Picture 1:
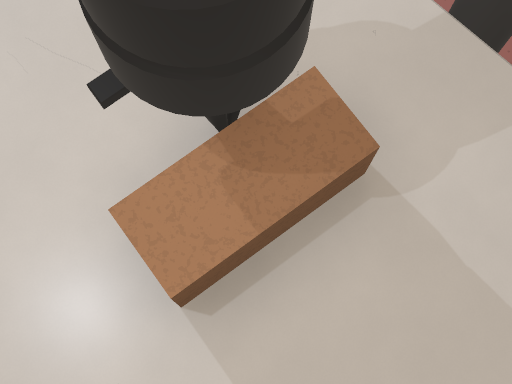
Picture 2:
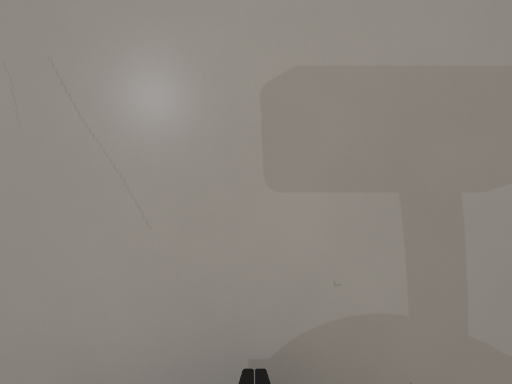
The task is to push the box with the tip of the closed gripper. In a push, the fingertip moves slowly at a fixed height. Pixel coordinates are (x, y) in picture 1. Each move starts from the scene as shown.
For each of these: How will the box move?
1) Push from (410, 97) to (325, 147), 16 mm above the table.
It slides along with almost no turn.
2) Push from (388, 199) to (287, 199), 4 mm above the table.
It slides, and turns counterclockwise by about 15° (seen from above).
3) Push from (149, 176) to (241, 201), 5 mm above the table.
It slides, and turns counterclockwise by about 10° (seen from above).
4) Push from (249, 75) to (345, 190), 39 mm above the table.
It slides, and turns clockwise by about 50° (seen from above).
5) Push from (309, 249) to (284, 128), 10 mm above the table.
It slides, and turns counterclockwise by about 40° (seen from above).
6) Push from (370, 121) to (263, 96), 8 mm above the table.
It slides, and turns counterclockwise by about 25° (seen from above).
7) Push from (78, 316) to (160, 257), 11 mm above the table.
It slides along with almost no turn.
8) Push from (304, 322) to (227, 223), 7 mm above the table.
It slides, and turns clockwise by about 20° (seen from above).
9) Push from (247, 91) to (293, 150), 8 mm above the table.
It slides, and turns clockwise by about 25° (seen from above).
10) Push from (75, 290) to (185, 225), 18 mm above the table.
It slides along with almost no turn.
